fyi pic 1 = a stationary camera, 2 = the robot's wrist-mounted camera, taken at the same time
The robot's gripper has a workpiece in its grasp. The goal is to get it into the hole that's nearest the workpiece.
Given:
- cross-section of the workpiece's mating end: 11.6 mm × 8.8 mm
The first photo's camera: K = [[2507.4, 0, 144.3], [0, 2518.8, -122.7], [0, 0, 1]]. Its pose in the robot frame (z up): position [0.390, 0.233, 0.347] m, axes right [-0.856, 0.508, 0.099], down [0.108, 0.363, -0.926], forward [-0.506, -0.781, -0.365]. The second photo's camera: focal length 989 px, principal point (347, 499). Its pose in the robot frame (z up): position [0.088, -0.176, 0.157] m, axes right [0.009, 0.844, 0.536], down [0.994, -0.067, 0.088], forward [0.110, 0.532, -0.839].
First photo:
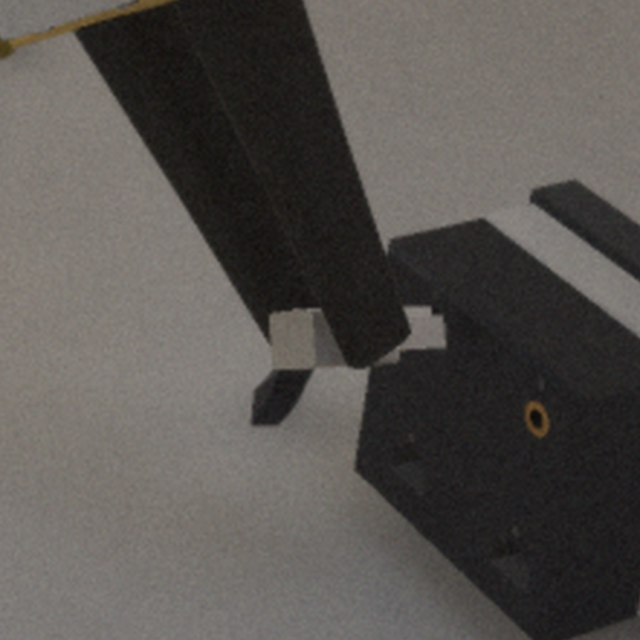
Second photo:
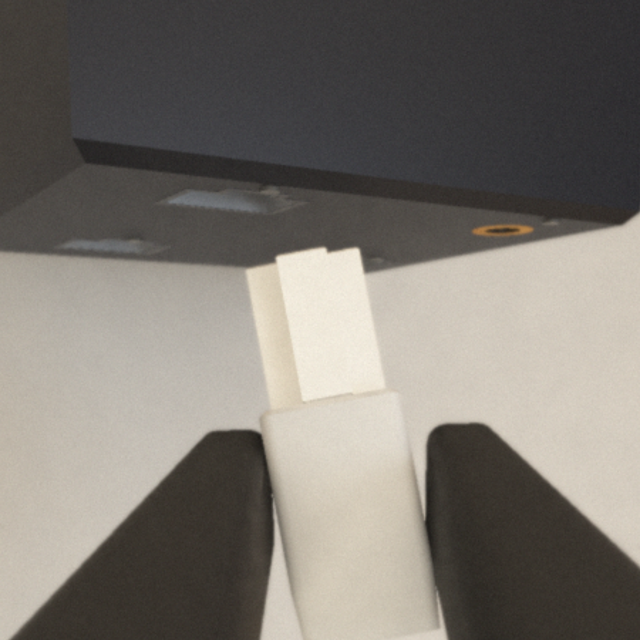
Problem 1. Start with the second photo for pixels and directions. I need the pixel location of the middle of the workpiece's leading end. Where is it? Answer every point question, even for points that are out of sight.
(303, 266)
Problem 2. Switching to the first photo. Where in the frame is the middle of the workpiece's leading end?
(426, 332)
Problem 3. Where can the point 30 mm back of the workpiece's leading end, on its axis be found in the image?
(324, 337)
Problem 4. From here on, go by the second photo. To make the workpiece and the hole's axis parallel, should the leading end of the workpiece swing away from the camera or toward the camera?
Toward
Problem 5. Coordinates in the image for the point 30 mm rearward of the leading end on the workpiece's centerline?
(356, 549)
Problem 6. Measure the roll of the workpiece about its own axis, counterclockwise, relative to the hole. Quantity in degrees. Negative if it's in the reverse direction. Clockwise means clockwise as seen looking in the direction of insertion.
32
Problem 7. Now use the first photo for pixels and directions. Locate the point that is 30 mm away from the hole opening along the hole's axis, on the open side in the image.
(318, 357)
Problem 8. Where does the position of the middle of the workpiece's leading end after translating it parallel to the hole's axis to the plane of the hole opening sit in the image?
(450, 326)
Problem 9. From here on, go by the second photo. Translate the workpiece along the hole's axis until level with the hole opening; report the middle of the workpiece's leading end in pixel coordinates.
(302, 201)
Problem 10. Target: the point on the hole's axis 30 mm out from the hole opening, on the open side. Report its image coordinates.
(237, 490)
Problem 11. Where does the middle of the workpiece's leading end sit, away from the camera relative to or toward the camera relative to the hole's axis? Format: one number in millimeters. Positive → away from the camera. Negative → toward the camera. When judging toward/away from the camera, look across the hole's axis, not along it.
-1
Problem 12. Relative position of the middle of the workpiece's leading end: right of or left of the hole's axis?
Right
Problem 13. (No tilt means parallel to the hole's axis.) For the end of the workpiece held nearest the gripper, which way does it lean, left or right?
right
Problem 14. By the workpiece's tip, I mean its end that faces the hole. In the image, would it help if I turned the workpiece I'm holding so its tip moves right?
Yes
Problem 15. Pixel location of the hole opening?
(231, 202)
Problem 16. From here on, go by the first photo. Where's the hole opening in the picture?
(430, 329)
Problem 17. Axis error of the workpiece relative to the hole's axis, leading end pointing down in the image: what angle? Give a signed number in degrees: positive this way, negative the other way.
8
